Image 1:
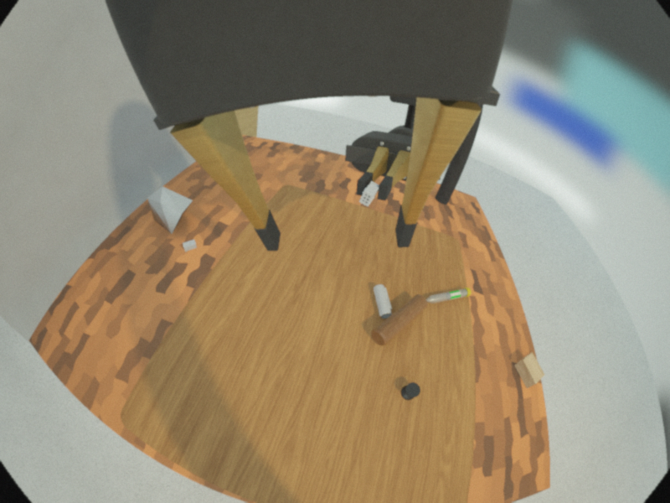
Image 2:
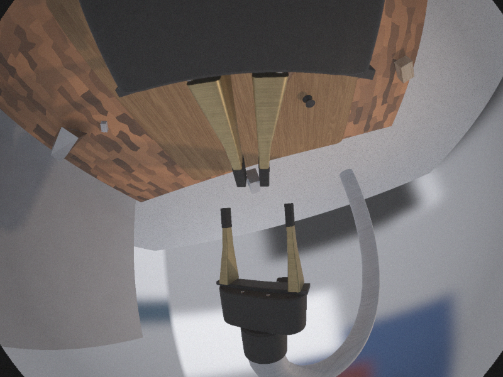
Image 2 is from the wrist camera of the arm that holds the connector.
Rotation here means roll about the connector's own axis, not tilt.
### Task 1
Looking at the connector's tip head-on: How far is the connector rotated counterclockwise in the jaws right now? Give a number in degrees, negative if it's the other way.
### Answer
-18.2
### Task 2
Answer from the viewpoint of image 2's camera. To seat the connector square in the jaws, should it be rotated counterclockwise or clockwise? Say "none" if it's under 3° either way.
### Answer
Clockwise
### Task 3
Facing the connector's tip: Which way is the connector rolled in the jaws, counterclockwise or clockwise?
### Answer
Clockwise
